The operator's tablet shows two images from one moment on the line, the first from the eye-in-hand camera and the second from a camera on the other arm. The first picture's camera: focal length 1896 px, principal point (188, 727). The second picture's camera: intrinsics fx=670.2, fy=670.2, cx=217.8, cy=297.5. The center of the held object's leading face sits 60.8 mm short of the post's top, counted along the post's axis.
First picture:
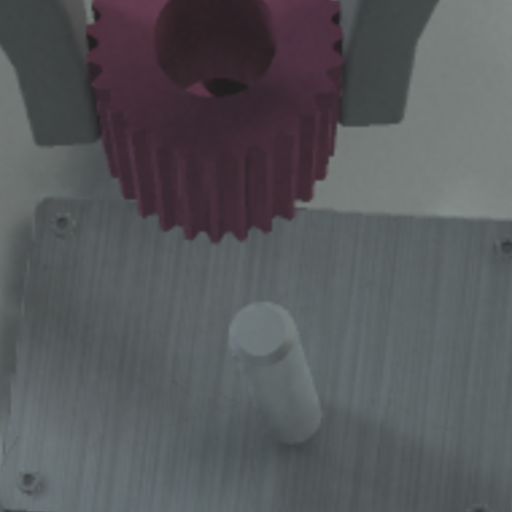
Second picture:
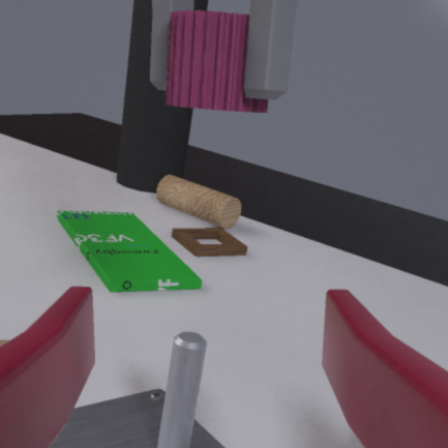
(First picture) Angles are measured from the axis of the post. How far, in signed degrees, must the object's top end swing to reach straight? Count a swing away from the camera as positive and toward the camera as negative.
+3°

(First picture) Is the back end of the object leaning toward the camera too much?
Yes

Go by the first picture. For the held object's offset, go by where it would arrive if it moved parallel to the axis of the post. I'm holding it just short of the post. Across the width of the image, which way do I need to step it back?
To the left.

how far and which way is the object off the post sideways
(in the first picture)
3 mm right

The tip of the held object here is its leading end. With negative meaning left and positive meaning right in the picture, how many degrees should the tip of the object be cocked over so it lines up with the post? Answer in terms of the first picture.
7°

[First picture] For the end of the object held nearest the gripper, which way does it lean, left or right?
right
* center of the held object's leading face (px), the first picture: (219, 131)
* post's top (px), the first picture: (261, 331)
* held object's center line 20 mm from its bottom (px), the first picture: (215, 39)
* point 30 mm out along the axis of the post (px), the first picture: (230, 248)
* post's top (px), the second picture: (191, 337)
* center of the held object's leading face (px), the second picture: (216, 108)
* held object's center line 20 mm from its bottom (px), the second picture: (223, 19)
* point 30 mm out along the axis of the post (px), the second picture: (207, 233)
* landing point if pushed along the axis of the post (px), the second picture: (182, 332)
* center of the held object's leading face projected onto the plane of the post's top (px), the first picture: (283, 326)

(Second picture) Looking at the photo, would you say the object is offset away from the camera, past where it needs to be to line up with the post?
Yes

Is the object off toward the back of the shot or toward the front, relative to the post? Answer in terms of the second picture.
Toward the back
